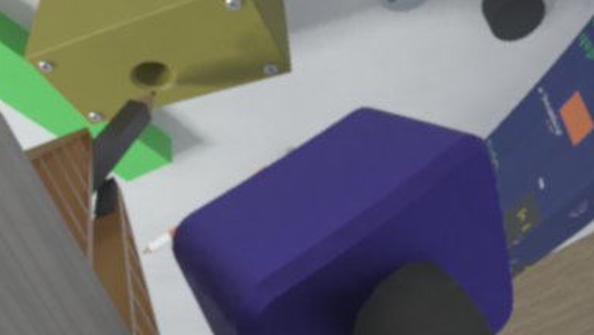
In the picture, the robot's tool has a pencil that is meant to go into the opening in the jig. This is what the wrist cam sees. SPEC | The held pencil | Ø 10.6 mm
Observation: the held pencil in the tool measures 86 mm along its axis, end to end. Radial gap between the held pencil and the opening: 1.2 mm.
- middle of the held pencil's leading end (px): [154, 92]
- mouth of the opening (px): [152, 77]
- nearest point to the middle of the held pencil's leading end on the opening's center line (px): [151, 88]
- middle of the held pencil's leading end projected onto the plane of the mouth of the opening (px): [155, 80]
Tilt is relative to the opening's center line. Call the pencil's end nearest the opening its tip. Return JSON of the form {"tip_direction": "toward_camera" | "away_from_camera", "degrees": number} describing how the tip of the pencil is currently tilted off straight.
{"tip_direction": "away_from_camera", "degrees": 25}
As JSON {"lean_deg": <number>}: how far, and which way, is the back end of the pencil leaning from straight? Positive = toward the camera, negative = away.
{"lean_deg": 25}
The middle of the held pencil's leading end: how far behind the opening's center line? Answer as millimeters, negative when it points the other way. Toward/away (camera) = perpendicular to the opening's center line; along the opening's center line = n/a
1.7
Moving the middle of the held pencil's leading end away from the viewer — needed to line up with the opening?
no
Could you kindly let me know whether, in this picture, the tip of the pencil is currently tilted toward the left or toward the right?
The tip is tilted toward the right.
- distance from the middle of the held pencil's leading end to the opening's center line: 2.0 mm
